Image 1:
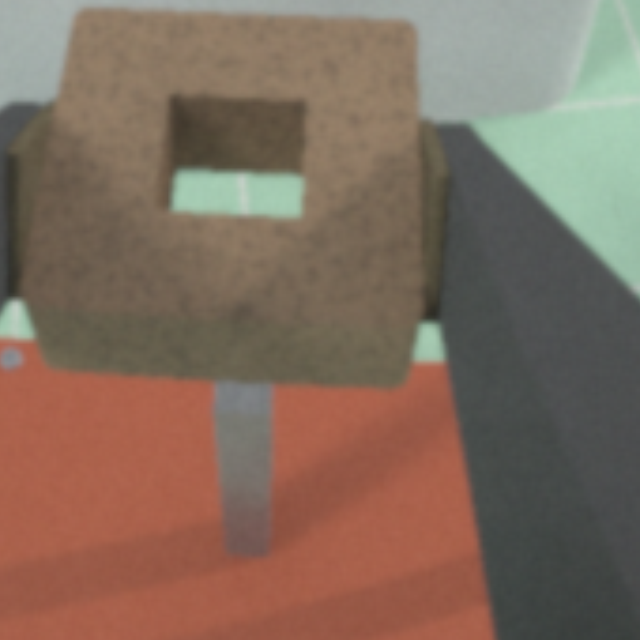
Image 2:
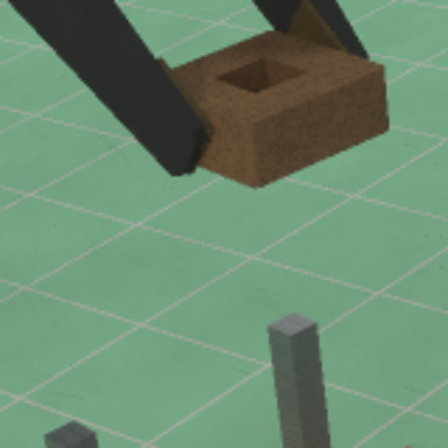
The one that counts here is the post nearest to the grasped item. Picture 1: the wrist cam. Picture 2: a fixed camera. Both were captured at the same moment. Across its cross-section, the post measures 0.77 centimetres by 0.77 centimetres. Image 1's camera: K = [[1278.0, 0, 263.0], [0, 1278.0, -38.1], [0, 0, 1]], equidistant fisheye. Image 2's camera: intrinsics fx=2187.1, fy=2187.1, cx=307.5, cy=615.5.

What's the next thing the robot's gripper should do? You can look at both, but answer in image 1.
It's lined up and straight, so guide it straight on.
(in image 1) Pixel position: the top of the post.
(243, 386)
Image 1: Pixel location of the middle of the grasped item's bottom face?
(235, 227)
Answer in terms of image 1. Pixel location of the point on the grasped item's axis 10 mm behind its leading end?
(233, 173)
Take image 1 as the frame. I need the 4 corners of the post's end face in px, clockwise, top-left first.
(217, 359), (274, 363), (271, 414), (212, 411)
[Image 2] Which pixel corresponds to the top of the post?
(292, 324)
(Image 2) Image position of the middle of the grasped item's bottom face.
(267, 138)
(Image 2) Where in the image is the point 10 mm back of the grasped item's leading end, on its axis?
(262, 91)
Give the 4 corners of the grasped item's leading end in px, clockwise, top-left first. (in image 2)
(143, 146), (278, 90), (393, 129), (256, 190)
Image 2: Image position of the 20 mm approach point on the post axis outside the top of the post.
(281, 239)
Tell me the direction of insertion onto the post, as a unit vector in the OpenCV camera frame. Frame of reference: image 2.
[0.10, 0.81, 0.57]
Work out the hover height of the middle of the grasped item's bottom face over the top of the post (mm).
42.3 mm
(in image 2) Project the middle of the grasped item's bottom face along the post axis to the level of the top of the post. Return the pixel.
(290, 322)
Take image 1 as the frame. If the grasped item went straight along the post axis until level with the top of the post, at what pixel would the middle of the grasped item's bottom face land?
(241, 392)
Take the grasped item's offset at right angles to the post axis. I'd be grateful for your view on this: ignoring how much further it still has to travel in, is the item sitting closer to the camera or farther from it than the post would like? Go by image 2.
farther
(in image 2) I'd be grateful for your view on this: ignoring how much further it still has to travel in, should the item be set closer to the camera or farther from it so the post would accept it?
closer
